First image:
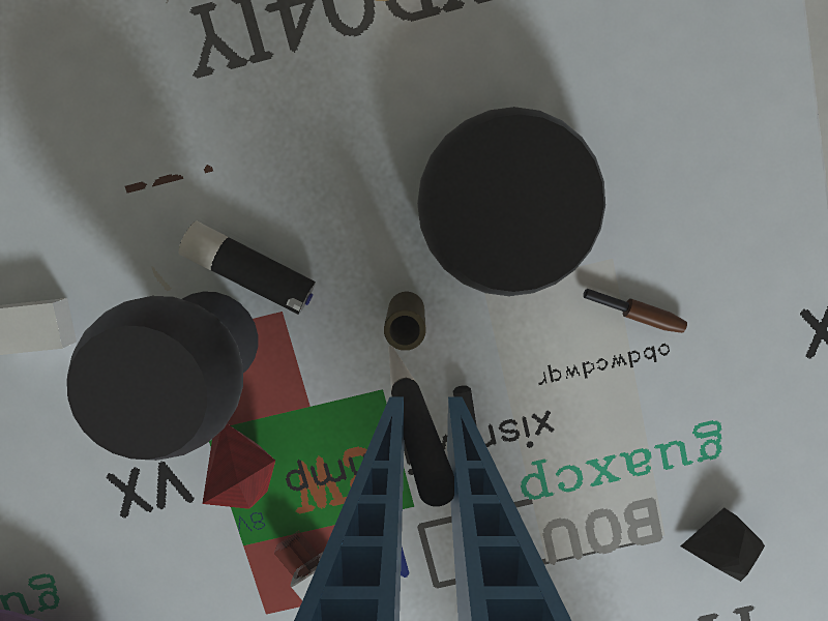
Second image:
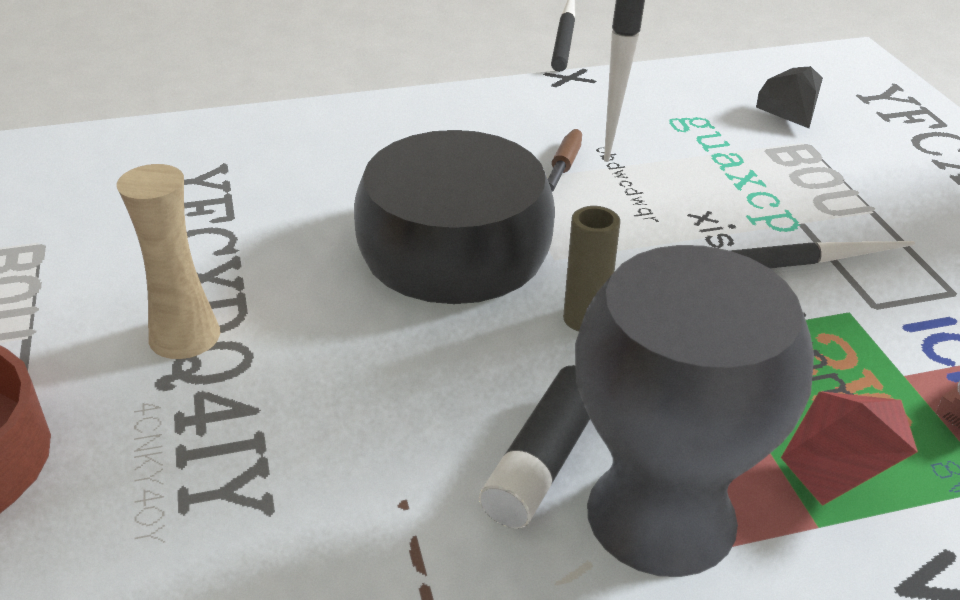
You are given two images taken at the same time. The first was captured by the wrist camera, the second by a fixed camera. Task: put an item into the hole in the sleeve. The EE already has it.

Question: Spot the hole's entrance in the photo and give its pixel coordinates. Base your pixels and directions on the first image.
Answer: [404, 330]
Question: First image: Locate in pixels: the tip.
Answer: [390, 347]
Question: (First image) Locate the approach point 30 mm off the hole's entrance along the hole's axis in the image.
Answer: [403, 352]
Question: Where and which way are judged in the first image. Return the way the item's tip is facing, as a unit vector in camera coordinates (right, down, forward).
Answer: [-0.14, -0.26, 0.96]
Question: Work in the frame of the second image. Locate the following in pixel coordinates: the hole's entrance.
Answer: [596, 218]
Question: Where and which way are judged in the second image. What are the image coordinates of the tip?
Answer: [606, 160]
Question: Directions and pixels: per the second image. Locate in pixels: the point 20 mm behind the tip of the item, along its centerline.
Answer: [616, 91]
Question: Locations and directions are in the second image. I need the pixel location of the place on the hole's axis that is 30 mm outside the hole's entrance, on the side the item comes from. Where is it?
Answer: [605, 127]
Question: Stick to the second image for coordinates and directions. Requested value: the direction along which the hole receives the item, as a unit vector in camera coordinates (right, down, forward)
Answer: [-0.01, 0.78, 0.63]
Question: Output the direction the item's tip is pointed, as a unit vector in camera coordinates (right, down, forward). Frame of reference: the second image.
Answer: [-0.08, 0.86, 0.51]
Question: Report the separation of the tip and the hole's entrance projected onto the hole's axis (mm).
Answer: 21.8
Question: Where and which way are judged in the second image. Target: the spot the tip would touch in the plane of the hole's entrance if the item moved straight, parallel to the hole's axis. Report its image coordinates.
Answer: [599, 226]
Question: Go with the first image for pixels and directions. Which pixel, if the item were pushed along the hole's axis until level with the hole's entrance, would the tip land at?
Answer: [393, 332]
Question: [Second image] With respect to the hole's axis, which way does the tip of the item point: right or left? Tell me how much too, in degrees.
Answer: 2° left
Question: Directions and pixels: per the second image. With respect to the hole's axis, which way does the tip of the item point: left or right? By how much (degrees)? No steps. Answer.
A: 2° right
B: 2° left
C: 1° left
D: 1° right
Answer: B
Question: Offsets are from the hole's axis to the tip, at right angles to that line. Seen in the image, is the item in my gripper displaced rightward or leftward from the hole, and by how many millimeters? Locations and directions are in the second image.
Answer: Rightward, 1.2 mm
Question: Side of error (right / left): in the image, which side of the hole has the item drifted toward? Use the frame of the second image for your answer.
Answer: Right
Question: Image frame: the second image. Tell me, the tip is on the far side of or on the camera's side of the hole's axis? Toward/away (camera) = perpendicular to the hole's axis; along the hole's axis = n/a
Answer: camera's side
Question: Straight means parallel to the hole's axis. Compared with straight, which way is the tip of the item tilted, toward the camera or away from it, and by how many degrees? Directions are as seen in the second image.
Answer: Toward the camera, 9°
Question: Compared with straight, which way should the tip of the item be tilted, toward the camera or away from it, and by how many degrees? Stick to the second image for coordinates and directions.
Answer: Away from the camera, 9°
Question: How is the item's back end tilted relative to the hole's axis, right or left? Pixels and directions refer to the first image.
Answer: right
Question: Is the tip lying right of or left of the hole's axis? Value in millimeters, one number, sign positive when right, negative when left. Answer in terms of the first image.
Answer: -3.9
